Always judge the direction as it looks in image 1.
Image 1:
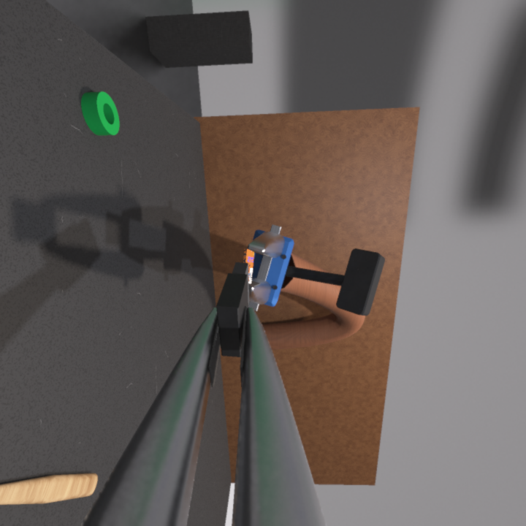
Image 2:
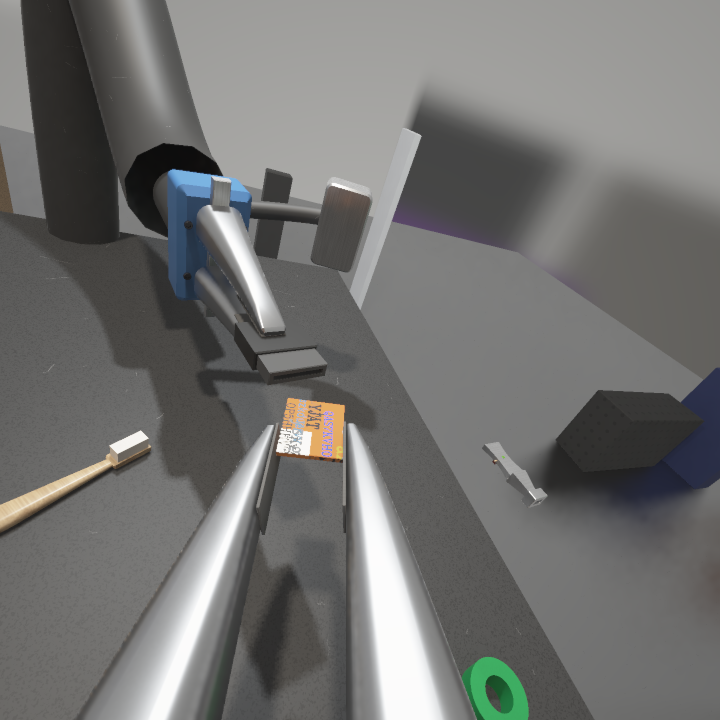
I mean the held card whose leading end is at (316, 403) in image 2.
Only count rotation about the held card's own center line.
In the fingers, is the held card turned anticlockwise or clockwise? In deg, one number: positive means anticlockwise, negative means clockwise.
+10.4
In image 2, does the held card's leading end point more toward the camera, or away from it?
Away
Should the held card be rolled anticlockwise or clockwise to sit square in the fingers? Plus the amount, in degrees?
10.4 degrees clockwise
